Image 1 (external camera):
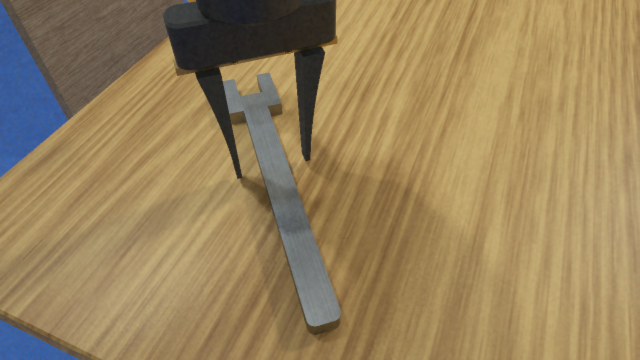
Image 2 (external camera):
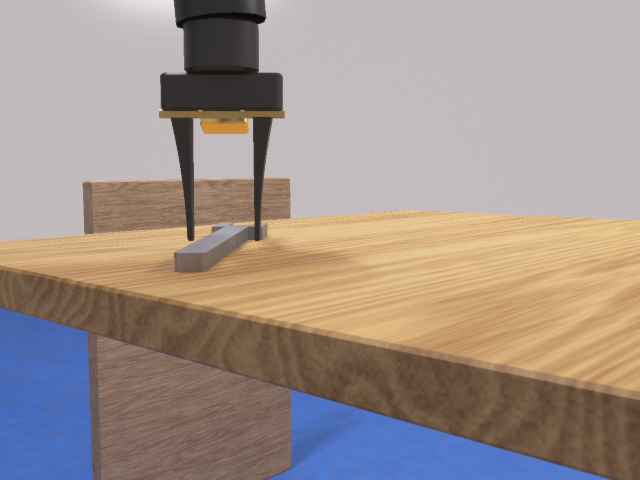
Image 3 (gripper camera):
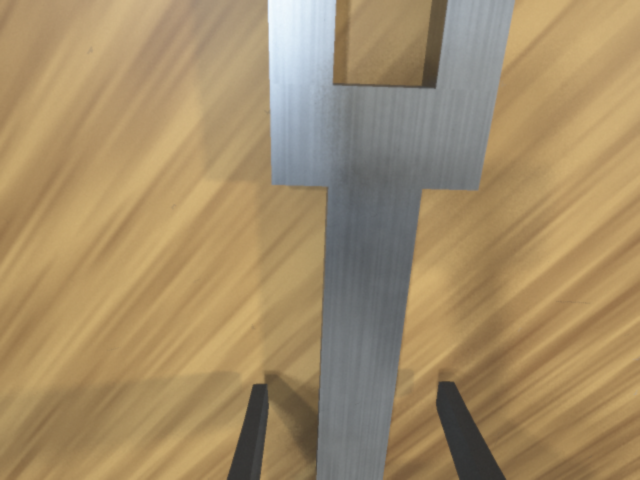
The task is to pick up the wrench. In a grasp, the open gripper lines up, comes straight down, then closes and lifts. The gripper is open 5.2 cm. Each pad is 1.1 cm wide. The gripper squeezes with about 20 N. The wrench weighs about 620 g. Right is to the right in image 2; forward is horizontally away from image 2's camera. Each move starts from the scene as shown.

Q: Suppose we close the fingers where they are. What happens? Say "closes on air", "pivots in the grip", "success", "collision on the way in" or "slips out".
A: success

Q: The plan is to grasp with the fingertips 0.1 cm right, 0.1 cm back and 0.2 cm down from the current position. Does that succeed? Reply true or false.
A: true

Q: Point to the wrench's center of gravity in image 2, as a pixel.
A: (224, 240)

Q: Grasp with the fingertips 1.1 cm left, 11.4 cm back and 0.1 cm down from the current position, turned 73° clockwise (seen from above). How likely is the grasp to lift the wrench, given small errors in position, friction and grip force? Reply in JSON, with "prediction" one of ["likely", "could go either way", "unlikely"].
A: {"prediction": "unlikely"}

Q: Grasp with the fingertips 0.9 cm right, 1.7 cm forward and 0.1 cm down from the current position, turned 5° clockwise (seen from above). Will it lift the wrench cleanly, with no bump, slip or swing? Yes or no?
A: Yes
